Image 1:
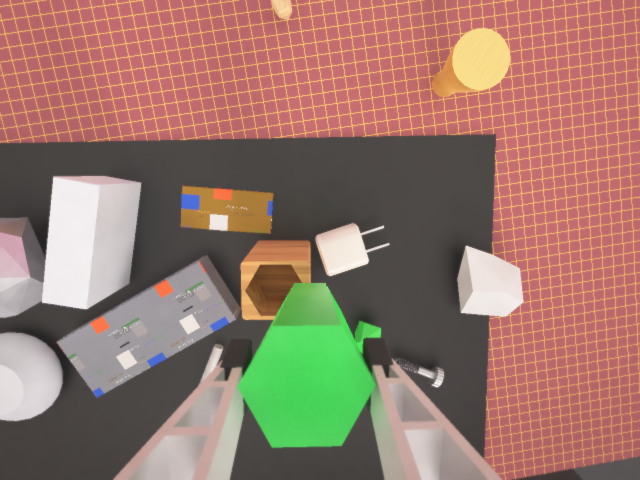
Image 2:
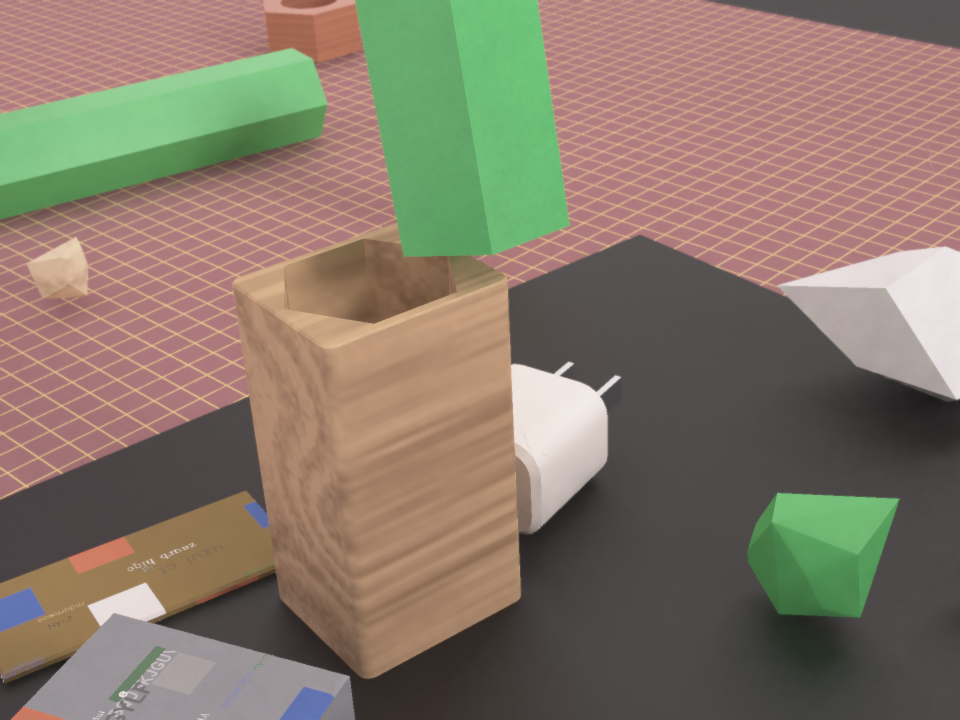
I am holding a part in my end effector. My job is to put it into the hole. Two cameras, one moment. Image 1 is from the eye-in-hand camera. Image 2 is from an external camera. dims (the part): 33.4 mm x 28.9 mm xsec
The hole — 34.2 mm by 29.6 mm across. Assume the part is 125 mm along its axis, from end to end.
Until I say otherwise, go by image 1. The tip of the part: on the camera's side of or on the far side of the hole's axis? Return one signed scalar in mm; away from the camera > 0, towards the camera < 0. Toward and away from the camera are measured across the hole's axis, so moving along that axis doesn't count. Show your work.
Image 1: tip at [309, 309], hole at [275, 290]
Image 2: tip at [481, 228], hole at [368, 278]
Let g be the gap along the axis, d the offset away from image 1's camera, and s the offset to the right in image 1
s ≈ 19.9 mm
In image 1 it looks 4.9 mm out along the axis: 0.29 g + 0.95 d - 0.14 s = 4.9
In image 2 it looks 7.0 mm out along the axis: 0.9 g - 0.41 d + 0.17 s = 7.0
Solving: g = 6.8 mm, d = 6.0 mm
Final answer: 6.0
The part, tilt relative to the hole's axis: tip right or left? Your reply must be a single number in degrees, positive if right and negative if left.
2
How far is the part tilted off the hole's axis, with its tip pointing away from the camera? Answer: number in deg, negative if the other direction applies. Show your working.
Tip at [309, 309]
50 mm back along its center line: [309, 326]
If it were straight, that would be at [309, 347]
The difference has a component of 19.9 px towards the camera
At about 2.25 px/mm, that's 19.9 / 2.25 = 8.8 mm
Its tail end leans asin(8.8 / 50) = 10° that way, so its tip points away from the camera
Final answer: 10
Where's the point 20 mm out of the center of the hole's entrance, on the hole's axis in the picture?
[272, 301]
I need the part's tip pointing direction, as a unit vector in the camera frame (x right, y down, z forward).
[-0.05, 0.03, 1.00]
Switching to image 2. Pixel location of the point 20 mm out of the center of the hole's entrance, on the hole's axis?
[358, 173]
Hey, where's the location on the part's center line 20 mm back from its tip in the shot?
[463, 117]
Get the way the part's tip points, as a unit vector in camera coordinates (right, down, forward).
[0.16, 0.92, 0.37]
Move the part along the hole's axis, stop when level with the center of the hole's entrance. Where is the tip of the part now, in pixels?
[483, 262]
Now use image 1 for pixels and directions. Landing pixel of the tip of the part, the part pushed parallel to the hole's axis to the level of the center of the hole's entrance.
[309, 305]
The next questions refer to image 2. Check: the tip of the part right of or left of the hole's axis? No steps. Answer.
Right
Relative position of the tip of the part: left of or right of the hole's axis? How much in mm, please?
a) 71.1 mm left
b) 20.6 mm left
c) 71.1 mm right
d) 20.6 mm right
d
